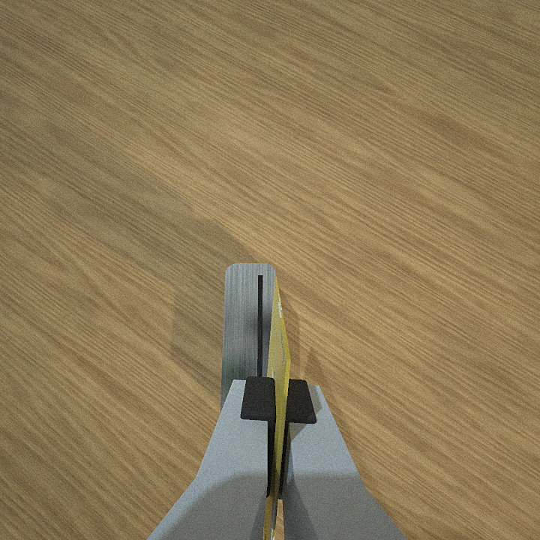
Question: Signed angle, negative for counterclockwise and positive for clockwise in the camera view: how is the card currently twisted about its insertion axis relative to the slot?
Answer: 5°
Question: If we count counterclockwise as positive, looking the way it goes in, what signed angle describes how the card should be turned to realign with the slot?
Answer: 5°
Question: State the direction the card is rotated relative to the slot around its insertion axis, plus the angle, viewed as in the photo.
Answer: clockwise, 5°
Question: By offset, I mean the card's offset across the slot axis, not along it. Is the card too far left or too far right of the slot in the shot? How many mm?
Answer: Right, 6 mm
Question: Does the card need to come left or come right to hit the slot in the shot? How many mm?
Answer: Left, 6 mm
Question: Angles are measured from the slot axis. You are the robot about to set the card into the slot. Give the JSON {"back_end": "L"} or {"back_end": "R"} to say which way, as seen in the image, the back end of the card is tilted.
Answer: {"back_end": "R"}
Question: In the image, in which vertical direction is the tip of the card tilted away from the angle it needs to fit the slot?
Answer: Up
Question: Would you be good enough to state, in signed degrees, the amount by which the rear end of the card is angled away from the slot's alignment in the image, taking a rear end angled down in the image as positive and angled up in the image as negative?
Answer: +19°
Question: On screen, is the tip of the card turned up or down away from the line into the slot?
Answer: up
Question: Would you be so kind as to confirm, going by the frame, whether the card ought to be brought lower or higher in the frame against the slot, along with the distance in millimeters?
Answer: Higher, 2 mm
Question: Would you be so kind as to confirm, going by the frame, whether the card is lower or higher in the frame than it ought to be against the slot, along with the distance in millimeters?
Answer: Lower, 2 mm
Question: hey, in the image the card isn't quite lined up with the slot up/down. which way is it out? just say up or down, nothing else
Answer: down
